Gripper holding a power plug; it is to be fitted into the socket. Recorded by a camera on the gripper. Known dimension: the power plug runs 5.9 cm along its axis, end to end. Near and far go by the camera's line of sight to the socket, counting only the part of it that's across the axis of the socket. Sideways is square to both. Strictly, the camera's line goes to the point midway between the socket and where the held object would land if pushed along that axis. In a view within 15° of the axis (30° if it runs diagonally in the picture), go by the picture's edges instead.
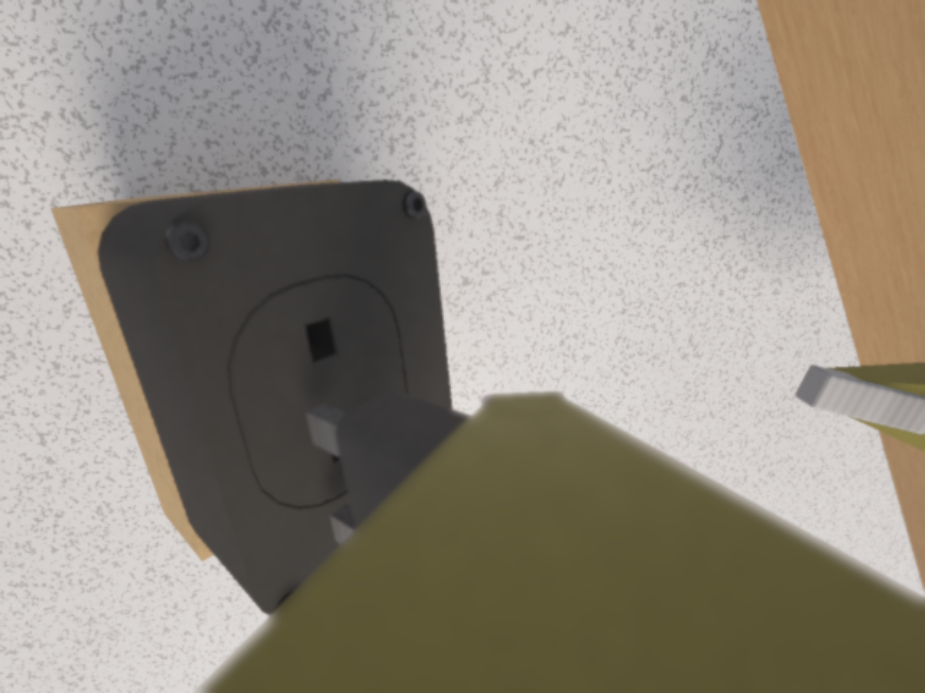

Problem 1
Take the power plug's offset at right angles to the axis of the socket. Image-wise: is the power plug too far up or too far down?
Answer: Too far down
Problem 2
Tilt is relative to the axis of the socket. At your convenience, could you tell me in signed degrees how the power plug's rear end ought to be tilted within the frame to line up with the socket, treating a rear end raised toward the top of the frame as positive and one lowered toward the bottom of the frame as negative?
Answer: -1.9°
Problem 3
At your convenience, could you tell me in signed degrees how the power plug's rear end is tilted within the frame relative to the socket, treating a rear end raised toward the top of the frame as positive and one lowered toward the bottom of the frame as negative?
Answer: +1.9°
